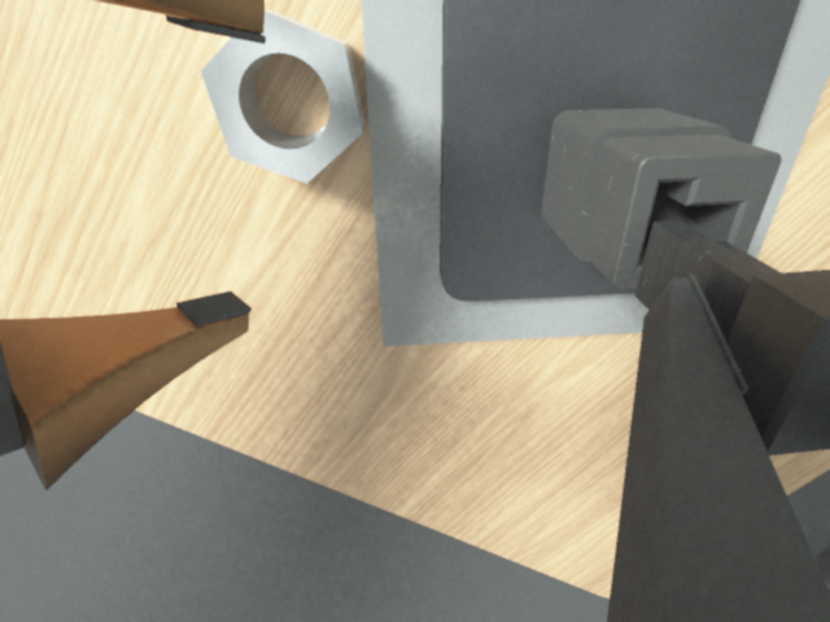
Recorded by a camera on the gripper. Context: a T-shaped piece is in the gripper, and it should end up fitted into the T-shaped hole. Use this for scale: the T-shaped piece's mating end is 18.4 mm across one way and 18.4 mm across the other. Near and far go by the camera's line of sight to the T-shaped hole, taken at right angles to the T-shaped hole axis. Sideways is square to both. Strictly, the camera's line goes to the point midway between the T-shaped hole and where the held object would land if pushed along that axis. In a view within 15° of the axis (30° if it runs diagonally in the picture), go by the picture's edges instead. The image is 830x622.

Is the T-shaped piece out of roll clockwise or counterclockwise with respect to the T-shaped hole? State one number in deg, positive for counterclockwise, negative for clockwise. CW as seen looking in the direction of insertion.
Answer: 0.0
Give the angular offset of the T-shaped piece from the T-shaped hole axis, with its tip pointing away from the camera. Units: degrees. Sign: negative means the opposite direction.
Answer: -2.5
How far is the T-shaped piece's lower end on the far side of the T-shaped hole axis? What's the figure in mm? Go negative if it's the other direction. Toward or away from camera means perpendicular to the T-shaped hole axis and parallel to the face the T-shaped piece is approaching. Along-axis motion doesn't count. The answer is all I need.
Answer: -1
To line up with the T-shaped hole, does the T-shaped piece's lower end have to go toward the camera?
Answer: no
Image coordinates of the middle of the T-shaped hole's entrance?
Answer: [693, 226]
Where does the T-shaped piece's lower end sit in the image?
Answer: [682, 258]
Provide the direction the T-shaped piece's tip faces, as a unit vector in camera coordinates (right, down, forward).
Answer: [-0.12, -0.51, 0.85]
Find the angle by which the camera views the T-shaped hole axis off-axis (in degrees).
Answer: 39.4
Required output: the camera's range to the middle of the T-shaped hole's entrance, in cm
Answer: 12.7 cm
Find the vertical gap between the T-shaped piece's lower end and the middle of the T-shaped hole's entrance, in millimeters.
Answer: 6
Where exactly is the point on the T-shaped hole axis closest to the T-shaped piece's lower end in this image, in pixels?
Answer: [707, 235]
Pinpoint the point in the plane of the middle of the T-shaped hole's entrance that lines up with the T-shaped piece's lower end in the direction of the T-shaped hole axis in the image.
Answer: [669, 248]
